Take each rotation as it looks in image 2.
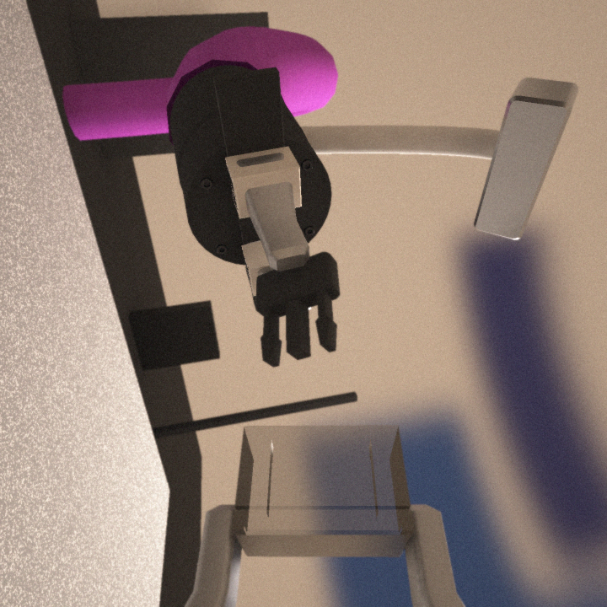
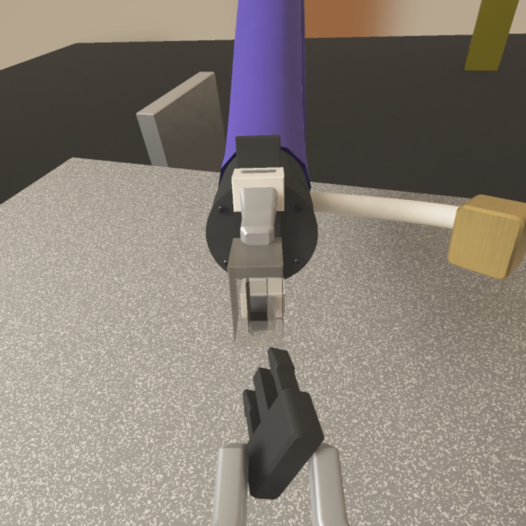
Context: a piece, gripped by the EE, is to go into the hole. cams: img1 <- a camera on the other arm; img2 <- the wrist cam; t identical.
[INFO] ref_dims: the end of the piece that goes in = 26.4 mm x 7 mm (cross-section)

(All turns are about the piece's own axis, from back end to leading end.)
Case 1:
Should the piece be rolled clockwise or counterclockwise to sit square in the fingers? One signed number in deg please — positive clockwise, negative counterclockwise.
-27
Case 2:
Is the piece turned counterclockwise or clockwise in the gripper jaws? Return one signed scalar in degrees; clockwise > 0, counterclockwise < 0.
27
